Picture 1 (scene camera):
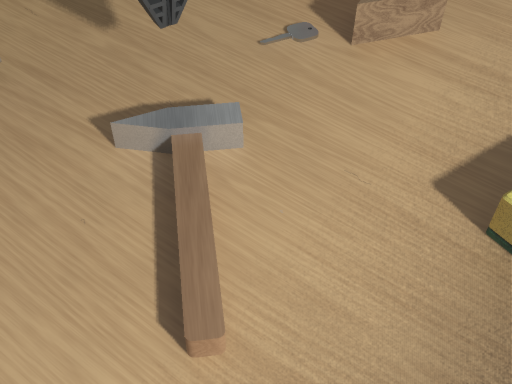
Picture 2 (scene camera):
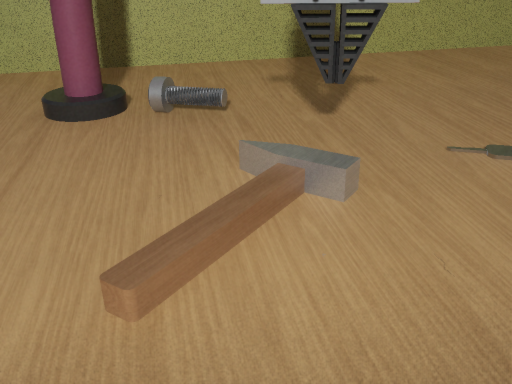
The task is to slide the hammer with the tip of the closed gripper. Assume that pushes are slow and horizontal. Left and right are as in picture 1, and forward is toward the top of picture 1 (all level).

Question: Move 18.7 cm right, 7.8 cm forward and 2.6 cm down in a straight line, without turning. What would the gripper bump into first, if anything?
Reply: The triangular wooden block
